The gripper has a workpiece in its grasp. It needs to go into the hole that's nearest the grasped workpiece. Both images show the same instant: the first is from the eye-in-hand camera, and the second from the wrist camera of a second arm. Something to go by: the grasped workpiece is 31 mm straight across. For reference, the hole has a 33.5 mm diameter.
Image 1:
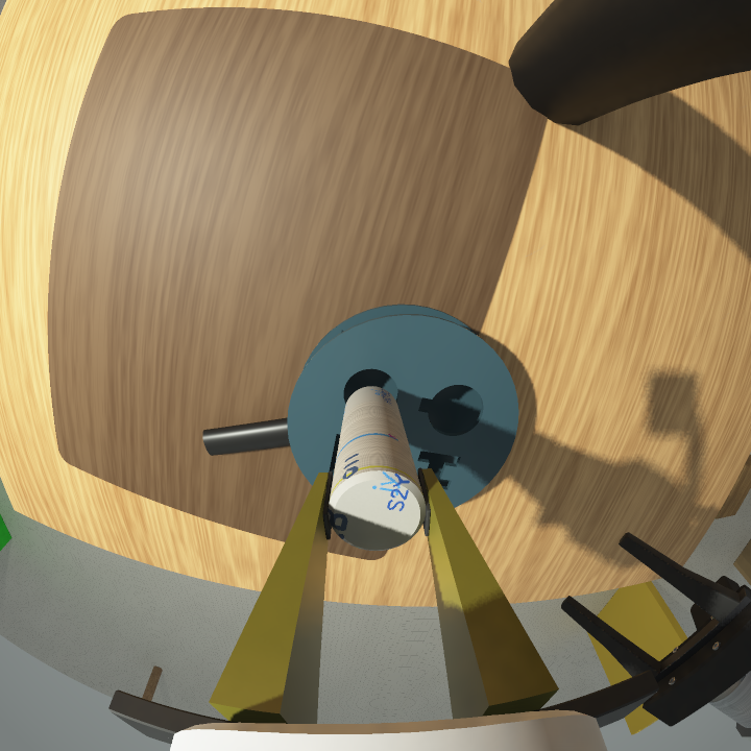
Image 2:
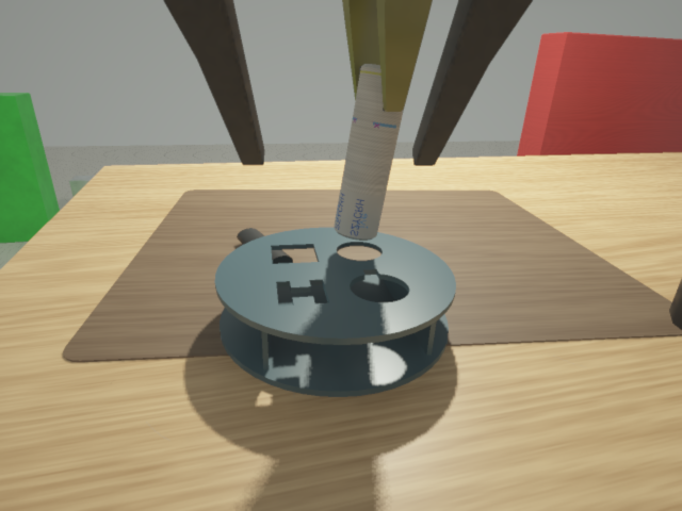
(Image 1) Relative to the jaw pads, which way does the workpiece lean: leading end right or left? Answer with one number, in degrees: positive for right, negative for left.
-1
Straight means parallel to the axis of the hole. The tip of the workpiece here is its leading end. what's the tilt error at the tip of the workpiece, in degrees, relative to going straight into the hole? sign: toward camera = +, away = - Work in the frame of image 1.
-8°
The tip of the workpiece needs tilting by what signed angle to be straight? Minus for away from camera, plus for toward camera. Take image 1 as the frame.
+8°
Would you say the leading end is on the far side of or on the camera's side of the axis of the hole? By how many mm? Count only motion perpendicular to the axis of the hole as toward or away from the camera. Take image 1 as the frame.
4 mm to the far side
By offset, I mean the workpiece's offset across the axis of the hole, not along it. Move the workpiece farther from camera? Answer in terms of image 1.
No
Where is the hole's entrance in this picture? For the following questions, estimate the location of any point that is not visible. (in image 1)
[370, 394]
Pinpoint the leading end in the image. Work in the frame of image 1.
[371, 411]
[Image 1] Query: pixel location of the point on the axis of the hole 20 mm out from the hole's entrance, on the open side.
[371, 408]
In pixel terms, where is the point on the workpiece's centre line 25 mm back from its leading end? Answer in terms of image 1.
[372, 425]
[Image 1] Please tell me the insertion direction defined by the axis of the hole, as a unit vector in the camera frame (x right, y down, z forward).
[-0.02, -0.35, 0.94]
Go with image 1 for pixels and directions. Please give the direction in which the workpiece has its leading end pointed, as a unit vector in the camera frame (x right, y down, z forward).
[-0.03, -0.21, 0.98]
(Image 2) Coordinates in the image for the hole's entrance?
[359, 250]
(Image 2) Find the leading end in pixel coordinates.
[354, 233]
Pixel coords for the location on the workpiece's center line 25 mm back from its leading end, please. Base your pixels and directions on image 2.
[361, 199]
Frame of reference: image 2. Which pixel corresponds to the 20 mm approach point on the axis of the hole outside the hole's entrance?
[360, 224]
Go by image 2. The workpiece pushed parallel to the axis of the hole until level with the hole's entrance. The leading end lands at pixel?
[353, 251]
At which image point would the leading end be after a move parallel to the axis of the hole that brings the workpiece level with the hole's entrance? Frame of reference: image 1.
[371, 401]
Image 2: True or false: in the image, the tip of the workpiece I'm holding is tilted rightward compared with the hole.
False
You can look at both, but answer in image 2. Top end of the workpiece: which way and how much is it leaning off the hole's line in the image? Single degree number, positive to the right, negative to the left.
8°
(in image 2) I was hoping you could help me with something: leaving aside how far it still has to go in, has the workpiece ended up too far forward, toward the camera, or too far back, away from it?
forward
